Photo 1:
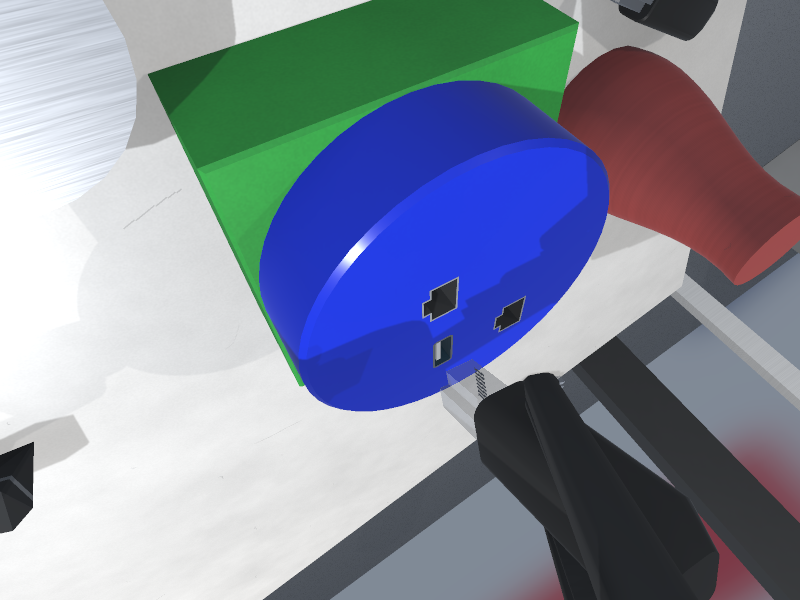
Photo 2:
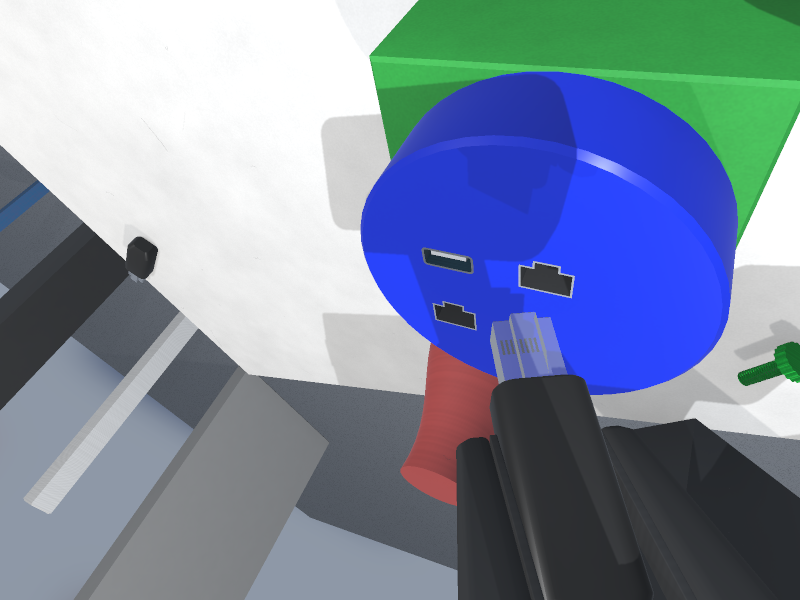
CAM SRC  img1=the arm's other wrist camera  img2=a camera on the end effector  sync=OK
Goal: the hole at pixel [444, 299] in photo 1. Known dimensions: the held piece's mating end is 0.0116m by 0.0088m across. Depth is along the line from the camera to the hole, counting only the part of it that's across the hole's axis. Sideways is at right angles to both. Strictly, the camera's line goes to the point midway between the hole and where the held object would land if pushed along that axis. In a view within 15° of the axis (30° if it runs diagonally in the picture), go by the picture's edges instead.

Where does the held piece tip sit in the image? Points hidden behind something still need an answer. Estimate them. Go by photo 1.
[462, 386]
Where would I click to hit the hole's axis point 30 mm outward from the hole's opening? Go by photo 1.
[520, 397]
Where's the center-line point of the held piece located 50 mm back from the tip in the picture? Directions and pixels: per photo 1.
[659, 557]
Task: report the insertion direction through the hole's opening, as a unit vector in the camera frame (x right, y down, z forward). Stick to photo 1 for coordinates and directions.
[-0.50, -0.69, 0.53]
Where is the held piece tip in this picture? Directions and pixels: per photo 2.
[519, 328]
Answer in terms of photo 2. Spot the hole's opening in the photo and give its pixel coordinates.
[545, 281]
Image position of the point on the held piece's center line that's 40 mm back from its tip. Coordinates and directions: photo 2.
[570, 534]
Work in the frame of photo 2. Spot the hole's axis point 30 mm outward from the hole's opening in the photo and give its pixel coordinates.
[507, 385]
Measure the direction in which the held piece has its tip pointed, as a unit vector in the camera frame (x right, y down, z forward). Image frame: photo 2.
[-0.06, -0.78, 0.62]
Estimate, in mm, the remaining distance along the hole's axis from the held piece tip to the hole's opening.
21.4 mm
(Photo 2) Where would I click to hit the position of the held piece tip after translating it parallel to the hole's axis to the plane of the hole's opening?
[546, 255]
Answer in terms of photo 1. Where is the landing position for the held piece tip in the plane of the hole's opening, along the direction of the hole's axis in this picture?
[412, 316]
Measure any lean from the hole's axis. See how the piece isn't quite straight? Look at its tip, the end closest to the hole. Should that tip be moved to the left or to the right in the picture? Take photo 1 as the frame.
Right
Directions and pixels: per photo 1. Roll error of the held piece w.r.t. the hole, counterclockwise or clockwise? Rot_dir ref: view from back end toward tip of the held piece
clockwise
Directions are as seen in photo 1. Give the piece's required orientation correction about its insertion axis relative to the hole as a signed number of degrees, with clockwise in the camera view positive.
-6°
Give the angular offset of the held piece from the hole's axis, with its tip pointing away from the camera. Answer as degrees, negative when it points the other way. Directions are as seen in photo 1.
+26
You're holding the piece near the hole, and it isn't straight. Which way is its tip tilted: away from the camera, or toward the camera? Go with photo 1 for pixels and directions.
away
